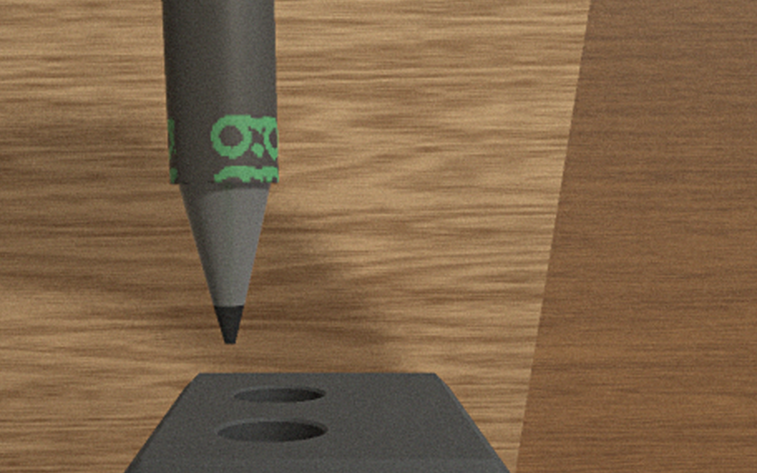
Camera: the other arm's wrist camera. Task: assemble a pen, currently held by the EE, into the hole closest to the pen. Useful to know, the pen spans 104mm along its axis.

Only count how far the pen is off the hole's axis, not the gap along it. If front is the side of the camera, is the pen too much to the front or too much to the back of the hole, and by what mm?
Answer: Too much to the front, 1.4 mm.
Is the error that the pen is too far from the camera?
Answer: No
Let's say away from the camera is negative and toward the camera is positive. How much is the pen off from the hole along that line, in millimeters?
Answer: +1.4 mm
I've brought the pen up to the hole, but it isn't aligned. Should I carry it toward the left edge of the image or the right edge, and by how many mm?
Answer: The right edge, 4.0 mm
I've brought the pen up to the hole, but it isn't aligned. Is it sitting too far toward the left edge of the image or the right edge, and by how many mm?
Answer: The left edge, 4.0 mm
